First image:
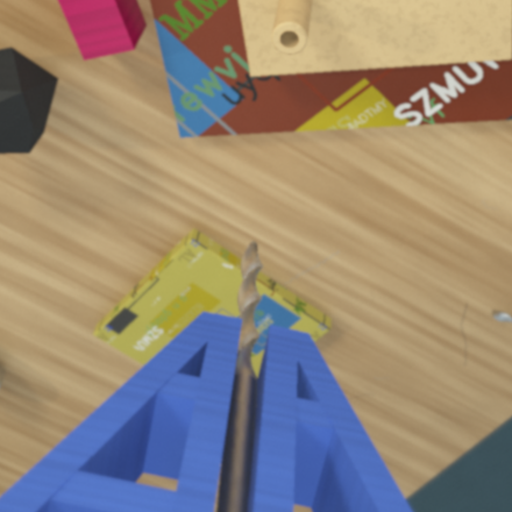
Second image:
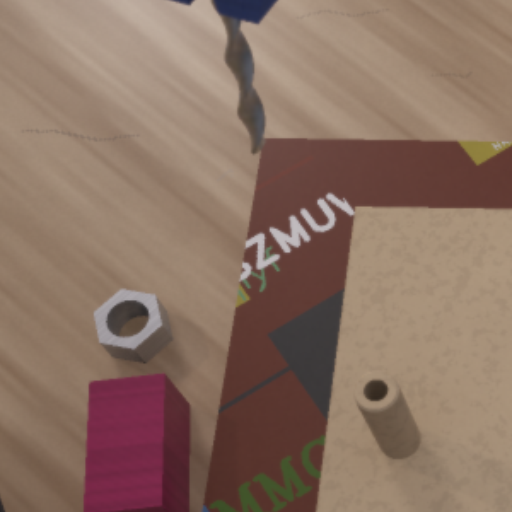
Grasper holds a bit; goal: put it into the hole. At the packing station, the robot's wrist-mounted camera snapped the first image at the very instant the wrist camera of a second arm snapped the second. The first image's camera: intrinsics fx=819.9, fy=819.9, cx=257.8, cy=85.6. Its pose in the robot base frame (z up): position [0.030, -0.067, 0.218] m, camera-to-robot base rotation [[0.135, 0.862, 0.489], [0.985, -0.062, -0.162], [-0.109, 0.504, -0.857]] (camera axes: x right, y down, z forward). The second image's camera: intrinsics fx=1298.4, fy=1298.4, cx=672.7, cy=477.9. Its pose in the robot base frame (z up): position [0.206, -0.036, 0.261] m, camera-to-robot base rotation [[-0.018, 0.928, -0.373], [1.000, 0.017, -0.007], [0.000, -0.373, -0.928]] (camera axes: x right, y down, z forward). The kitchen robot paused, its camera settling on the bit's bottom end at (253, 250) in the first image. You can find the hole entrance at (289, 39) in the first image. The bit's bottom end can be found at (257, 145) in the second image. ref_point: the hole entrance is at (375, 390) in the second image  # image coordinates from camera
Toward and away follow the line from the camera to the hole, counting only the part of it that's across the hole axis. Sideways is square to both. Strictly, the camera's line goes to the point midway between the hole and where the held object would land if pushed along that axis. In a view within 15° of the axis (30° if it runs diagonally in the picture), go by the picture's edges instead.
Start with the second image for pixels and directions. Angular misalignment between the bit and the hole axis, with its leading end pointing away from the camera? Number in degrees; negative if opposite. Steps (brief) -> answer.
Leading end at (257, 145)
10 mm back along its center line: (243, 81)
If it were straight, that would be at (232, 92)
The difference has a component of 7.7 px away from the camera
At about 6.89 px/mm, that's 7.7 / 6.89 = 1.1 mm
Its rear end leans asin(1.1 / 10) = 6° that way, so its leading end points toward the camera
=> -6
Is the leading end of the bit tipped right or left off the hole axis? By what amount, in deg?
Left, 10°
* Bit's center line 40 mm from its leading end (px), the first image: (237, 457)
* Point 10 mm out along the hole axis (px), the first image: (285, 61)
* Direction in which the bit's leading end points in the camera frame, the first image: [0.03, -0.33, 0.94]
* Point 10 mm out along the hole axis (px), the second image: (362, 364)
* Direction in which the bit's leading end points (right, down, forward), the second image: [-0.10, 0.53, 0.84]
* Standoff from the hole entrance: 68.7 mm
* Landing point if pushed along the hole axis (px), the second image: (376, 388)
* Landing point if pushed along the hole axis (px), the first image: (289, 37)
